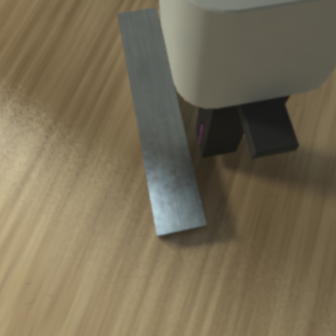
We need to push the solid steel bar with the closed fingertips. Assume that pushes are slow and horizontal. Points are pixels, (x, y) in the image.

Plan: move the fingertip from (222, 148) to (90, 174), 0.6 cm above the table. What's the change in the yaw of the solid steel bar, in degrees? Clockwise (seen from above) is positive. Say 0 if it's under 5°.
47
